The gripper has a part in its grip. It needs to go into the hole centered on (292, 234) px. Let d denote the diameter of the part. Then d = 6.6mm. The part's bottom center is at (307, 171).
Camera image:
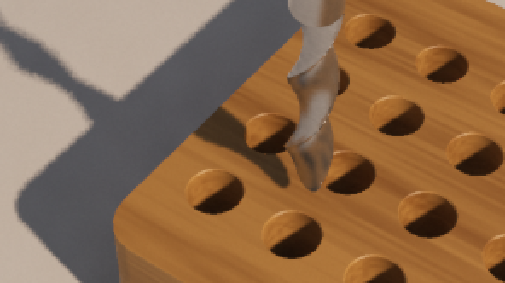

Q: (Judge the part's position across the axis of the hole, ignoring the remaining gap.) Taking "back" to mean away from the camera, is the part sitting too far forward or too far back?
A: too far back
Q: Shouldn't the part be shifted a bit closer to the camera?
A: Yes
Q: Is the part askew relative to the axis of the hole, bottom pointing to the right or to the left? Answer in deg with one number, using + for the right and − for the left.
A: -2
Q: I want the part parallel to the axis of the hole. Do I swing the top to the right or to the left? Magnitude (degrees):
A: left, 2°
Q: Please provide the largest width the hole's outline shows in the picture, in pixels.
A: 58 px
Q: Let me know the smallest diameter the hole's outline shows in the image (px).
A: 46 px
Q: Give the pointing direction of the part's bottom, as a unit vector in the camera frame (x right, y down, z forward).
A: [-0.04, 0.66, 0.75]
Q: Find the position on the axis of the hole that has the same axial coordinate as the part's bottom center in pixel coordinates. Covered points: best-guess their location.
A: (291, 208)
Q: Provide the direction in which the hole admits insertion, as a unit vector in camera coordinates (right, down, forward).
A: [0.00, 0.81, 0.58]
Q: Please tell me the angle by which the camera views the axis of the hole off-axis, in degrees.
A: 39°
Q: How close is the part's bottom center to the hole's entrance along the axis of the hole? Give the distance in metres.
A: 0.0052 m
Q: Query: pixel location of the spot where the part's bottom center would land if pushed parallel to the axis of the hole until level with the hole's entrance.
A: (308, 196)
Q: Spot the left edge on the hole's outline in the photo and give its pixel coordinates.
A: (263, 234)
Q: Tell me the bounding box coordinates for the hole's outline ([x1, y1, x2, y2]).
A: [263, 211, 321, 257]
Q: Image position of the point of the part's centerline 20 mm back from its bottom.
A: (312, 91)
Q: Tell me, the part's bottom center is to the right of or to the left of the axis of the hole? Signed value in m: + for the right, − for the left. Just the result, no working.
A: 0.0022
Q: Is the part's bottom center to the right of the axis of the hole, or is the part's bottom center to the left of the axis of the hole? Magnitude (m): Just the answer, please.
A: right, 0.0022 m
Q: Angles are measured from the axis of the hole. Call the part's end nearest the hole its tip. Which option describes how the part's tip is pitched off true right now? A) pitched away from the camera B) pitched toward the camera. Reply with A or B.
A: A
